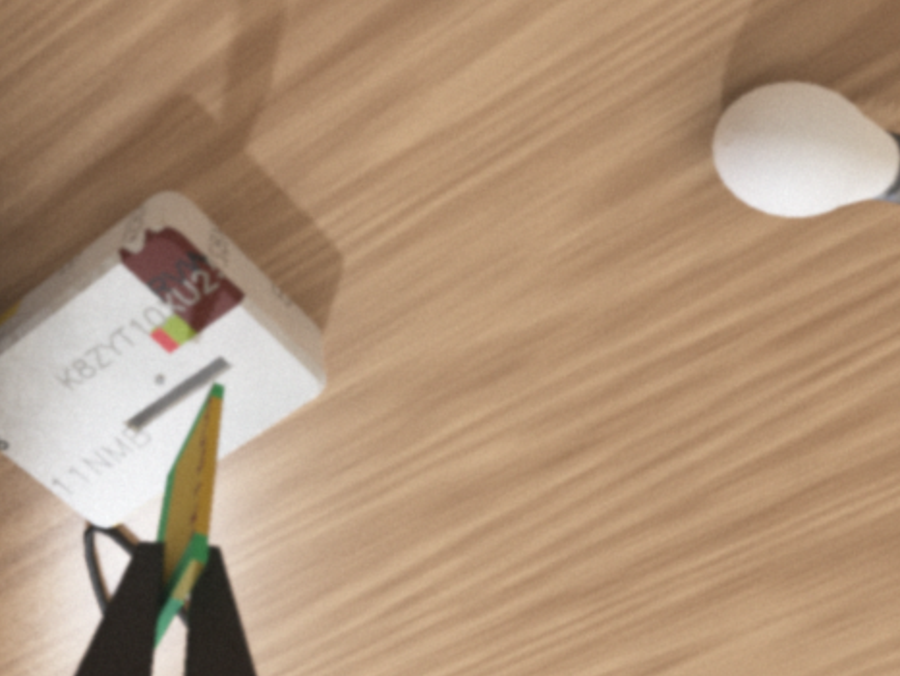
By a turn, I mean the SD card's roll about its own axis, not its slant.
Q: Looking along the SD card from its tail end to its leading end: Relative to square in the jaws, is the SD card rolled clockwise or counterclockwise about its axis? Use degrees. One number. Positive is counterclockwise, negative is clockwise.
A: -16
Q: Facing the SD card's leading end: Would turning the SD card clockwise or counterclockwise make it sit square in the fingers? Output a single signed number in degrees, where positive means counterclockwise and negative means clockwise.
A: -16
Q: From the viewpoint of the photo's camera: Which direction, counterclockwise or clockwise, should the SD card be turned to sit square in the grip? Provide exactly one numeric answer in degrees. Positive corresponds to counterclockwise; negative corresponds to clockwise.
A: 16
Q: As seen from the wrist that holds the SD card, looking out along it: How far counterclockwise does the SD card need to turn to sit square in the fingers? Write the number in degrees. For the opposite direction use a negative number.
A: 16
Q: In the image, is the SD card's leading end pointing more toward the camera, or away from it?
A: Away
